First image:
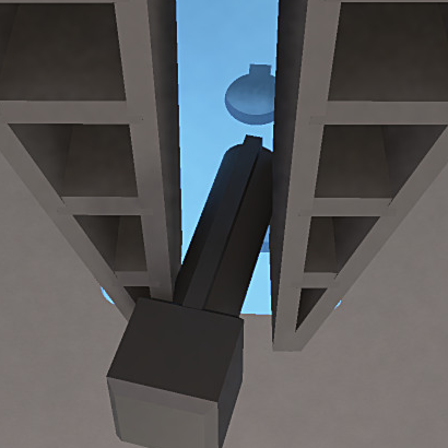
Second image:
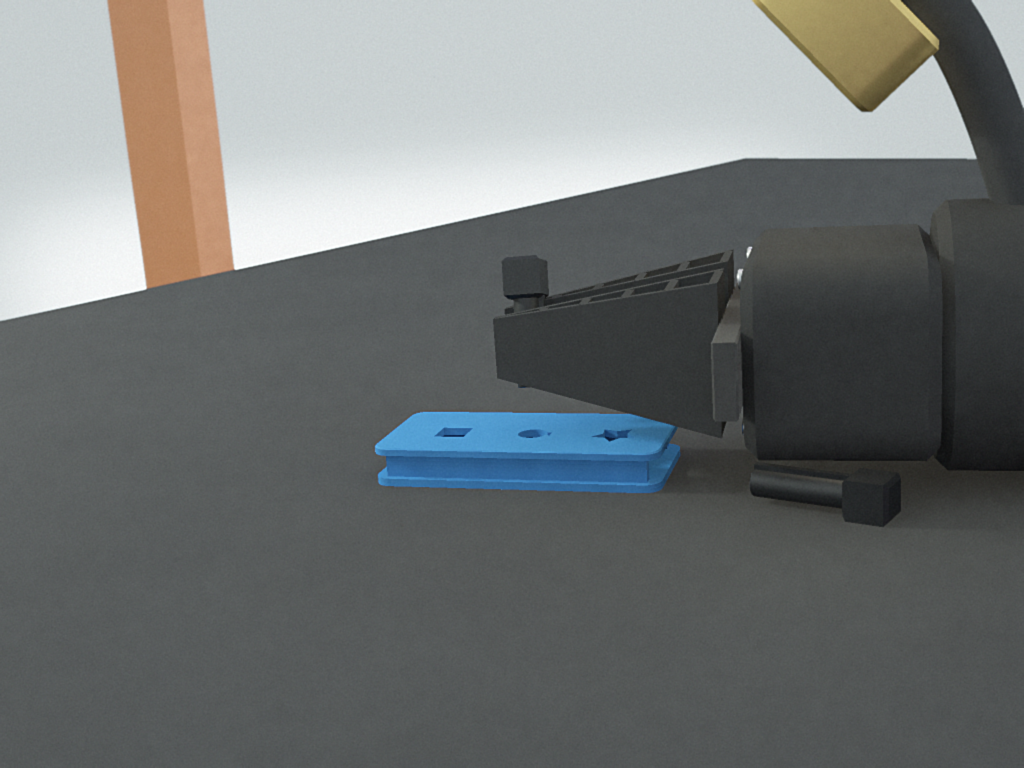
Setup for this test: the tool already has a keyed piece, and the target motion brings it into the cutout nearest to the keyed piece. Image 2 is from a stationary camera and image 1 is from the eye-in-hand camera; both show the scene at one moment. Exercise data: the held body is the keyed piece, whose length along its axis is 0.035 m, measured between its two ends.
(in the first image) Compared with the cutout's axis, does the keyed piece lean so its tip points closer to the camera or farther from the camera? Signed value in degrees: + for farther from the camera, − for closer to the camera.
-2.1
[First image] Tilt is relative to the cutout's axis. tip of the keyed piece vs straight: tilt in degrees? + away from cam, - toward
-2.1°
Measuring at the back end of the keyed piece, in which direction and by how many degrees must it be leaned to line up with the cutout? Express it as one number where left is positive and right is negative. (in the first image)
-14.8°
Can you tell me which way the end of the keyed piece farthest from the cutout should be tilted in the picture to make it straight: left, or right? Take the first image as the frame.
Right
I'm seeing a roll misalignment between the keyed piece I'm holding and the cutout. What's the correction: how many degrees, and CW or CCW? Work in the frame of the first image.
2.9° CW
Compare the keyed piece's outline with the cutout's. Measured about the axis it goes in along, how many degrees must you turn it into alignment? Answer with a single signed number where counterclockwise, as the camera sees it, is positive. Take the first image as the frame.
-2.9 degrees
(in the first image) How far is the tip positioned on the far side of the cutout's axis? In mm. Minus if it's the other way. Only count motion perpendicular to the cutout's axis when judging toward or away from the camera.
-0.4
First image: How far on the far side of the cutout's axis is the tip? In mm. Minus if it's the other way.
-0.4
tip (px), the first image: (253,166)
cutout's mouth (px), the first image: (257,99)
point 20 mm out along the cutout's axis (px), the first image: (260,212)
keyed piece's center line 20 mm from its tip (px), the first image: (206,300)
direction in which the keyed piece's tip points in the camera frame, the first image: [0.28, -0.75, 0.61]
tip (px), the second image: (531,387)
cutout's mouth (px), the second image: (532,433)
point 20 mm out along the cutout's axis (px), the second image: (527,362)
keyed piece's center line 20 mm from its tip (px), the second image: (527,313)
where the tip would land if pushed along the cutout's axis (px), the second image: (534,432)
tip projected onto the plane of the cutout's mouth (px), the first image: (252,96)
